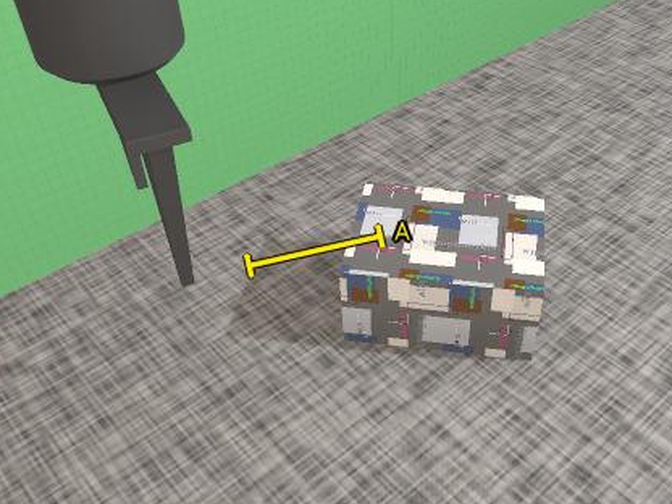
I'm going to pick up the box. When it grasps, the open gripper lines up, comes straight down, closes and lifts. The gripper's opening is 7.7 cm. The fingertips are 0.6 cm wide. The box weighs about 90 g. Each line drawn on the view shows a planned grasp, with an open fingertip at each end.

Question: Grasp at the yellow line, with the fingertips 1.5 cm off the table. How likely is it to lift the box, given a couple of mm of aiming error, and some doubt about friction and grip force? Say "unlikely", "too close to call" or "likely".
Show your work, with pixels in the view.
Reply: Open fingertips: (249, 265) and (380, 236)
Way in: a finger hits the box at (381, 192).
Answer: unlikely
